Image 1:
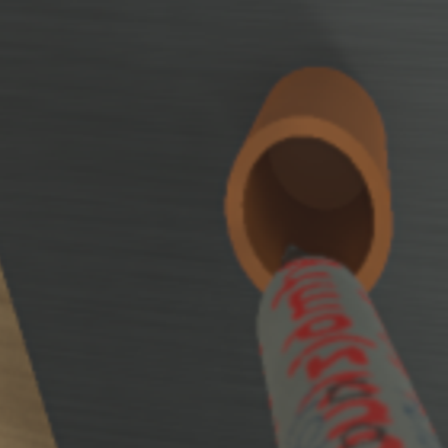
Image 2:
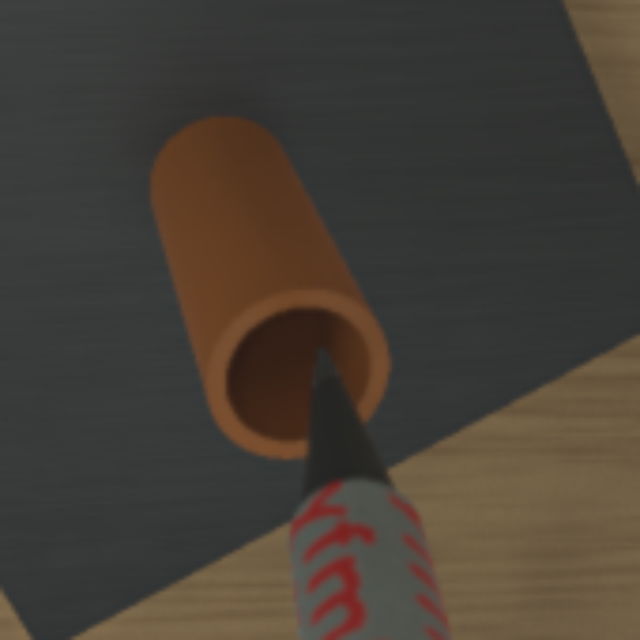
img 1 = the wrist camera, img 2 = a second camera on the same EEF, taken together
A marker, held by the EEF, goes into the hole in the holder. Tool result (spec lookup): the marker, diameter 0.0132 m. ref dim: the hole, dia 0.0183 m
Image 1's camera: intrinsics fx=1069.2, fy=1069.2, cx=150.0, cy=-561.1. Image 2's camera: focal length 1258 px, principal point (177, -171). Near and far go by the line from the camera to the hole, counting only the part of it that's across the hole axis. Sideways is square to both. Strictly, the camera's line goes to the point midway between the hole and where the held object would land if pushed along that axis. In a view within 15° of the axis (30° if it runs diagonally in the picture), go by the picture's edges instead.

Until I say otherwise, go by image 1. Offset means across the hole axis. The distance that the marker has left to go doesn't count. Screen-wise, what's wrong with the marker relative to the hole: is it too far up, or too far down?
It's too far down on the screen.
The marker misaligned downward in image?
Yes
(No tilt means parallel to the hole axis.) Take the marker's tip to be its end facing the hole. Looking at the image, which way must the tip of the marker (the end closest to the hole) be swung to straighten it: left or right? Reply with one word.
right
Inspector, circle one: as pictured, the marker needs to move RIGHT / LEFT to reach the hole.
Right
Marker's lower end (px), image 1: (291, 250)
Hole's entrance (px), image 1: (307, 212)
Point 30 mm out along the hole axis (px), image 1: (294, 282)
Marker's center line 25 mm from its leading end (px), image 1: (312, 314)
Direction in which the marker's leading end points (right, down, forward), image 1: [0.02, 0.40, 0.92]
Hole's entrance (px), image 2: (298, 374)
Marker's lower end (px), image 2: (322, 353)
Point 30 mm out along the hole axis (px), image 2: (374, 560)
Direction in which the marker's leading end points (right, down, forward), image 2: [0.00, -0.20, 0.98]
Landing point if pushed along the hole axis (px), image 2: (317, 343)
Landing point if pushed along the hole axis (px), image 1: (292, 246)
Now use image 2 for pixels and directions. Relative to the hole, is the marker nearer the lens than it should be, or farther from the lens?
Nearer
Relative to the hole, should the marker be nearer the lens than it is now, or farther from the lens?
Farther
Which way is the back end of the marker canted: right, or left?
It's canted left.
